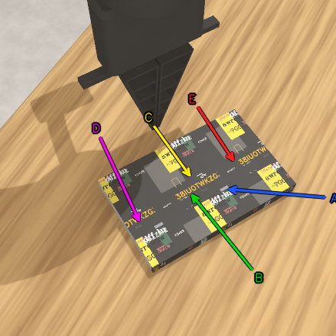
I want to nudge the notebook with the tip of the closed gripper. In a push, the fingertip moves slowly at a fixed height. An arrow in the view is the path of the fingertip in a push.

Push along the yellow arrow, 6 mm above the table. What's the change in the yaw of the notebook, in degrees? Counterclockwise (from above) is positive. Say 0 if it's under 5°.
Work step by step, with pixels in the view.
The push goes from [154, 126] to [189, 175].
In the view, it goes mostly down.
The center of mass is at [196, 185].
The push's line passes through the center of mass.
Pushing down, through the center of mass, slides it with almost no turn.
Answer: 0
